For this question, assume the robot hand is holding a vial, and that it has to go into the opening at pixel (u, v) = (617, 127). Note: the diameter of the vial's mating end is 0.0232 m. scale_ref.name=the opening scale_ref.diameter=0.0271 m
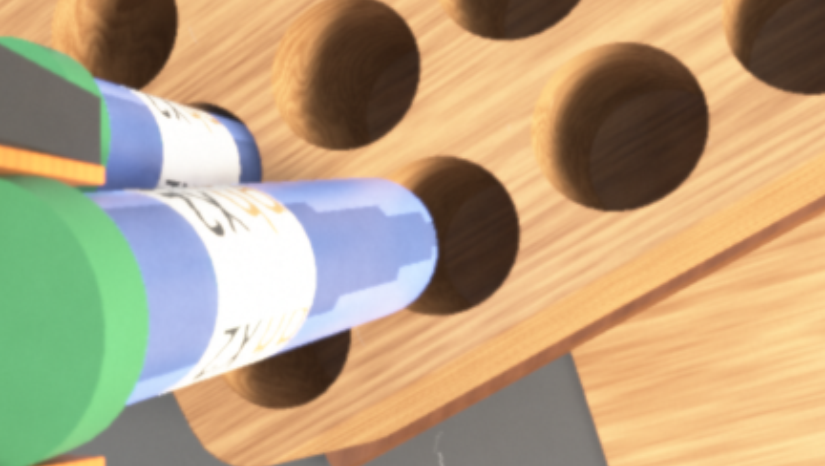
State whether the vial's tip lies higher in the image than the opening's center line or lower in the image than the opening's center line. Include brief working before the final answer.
Tip at [369, 246], opening at [617, 127]
Gap along the axis ≈ 8.1 mm
Pushed straight in, it lands at [383, 249]
Its miss has a component of 112.0 px toward the bottom of the picture
Scale that way ≈ 6.06 px/mm
Offset = 112.0 / 6.06 = 18.5 mm
=> Lower
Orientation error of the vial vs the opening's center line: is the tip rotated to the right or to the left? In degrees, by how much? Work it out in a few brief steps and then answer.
Tip at [369, 246]
50 mm back along its center line: [259, 268]
If it were straight, that would be at [255, 230]
The difference has a component of 2.7 px to the right
At about 6.86 px/mm, that's 2.7 / 6.86 = 0.4 mm
Its rear end leans asin(0.4 / 50) = 0° that way
=> 0 deg
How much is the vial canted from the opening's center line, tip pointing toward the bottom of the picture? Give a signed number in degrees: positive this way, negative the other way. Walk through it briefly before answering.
Tip at [369, 246]
50 mm back along its center line: [259, 268]
If it were straight, that would be at [255, 230]
The difference has a component of 38.1 px toward the bottom of the picture
At about 7.35 px/mm, that's 38.1 / 7.35 = 5.2 mm
Its rear end leans asin(5.2 / 50) = 6° that way, so its tip points toward the top of the picture
=> -6
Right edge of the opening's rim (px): [709, 121]
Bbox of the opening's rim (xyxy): [531, 41, 708, 211]
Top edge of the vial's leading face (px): [367, 184]
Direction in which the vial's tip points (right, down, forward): [0.46, -0.10, 0.88]
